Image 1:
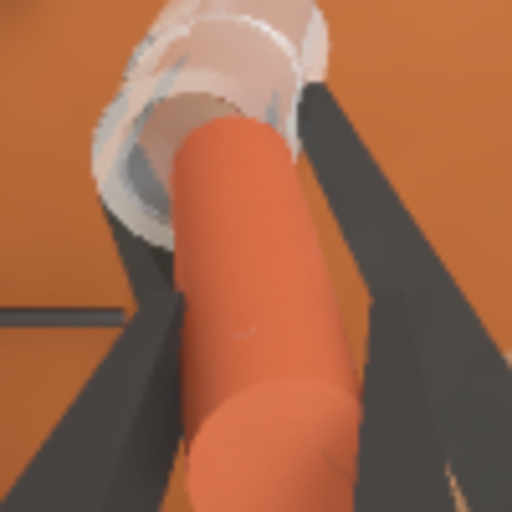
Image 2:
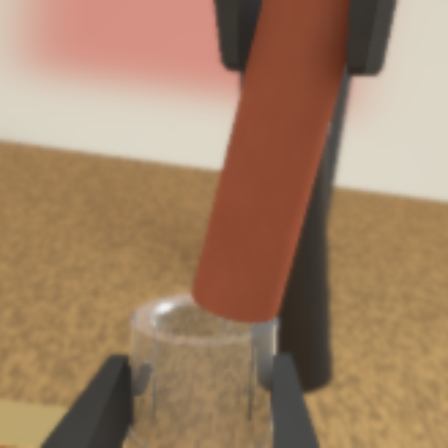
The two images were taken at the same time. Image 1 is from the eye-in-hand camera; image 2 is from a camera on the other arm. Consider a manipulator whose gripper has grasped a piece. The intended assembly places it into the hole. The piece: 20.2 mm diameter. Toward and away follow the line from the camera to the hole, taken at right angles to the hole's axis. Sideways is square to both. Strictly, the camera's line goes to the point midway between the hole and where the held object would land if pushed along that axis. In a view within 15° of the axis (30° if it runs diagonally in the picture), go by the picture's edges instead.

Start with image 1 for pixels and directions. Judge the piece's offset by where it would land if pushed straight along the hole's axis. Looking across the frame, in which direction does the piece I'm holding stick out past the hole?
To the right.
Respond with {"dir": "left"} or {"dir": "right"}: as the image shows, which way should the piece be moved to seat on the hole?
{"dir": "left"}
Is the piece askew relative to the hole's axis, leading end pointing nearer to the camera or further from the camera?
further
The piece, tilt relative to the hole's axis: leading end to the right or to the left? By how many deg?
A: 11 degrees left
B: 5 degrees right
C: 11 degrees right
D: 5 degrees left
A
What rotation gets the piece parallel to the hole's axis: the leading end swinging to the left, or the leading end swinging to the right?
right
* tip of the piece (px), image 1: (233, 174)
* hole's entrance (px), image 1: (193, 162)
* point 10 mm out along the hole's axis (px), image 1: (181, 188)
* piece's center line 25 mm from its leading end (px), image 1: (244, 241)
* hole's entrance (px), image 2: (205, 316)
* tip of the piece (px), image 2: (234, 302)
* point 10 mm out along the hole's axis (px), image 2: (205, 275)
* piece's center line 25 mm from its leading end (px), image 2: (261, 199)
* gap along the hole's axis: 4.6 mm
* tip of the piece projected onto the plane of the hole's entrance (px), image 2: (234, 321)
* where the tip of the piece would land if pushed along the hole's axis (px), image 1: (237, 162)
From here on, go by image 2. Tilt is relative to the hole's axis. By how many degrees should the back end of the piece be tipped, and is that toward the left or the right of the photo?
12°, toward the left.
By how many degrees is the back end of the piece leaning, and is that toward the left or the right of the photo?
12°, toward the right.
